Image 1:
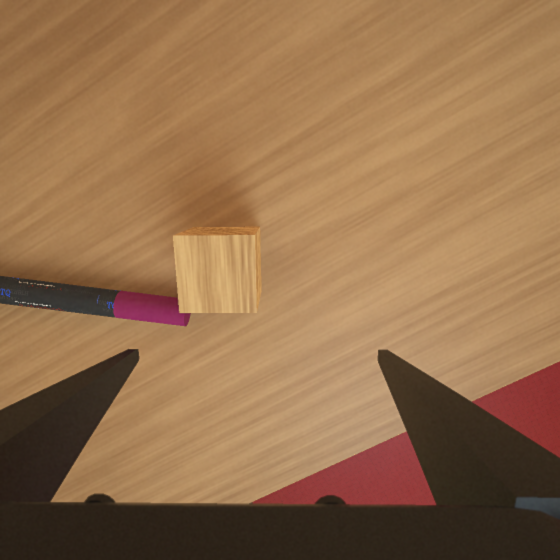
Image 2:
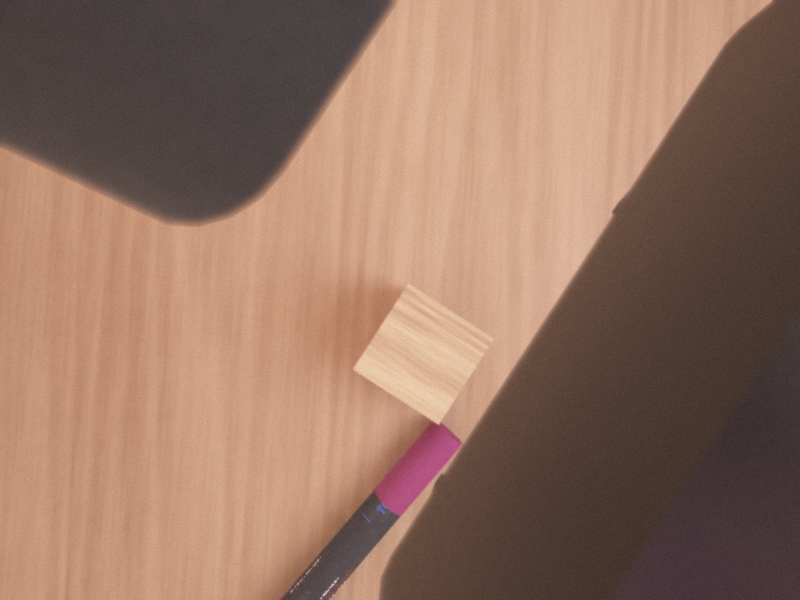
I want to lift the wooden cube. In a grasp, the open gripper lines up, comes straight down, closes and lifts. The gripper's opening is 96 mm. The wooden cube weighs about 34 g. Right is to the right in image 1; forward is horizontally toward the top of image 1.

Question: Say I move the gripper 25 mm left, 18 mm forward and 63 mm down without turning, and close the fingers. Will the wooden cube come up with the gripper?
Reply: Yes.

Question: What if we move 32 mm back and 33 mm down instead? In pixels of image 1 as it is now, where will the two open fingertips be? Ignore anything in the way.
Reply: [170, 382] and [356, 382]

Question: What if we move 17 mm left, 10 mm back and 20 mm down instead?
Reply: [122, 353] and [328, 354]
